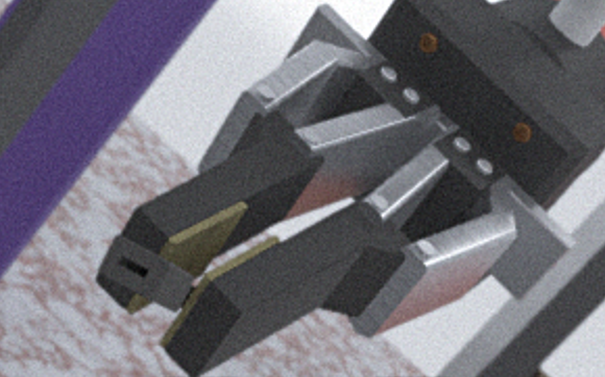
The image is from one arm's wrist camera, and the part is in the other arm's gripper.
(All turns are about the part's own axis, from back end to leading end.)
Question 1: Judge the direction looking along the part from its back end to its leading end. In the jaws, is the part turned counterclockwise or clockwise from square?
clockwise
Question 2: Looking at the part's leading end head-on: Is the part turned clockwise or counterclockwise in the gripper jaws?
counterclockwise
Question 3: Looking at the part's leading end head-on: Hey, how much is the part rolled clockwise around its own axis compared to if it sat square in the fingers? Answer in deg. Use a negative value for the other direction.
-16
